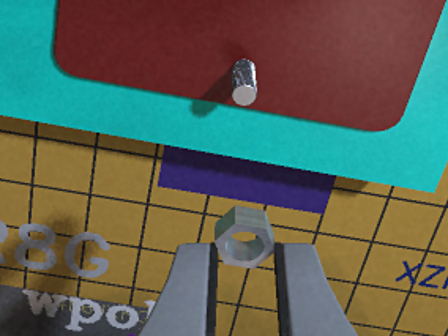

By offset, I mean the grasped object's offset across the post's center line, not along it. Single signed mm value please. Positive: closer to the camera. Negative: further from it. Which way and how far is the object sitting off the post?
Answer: -6

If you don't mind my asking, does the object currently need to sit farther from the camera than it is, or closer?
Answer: closer

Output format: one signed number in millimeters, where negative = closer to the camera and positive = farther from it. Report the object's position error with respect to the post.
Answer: 6
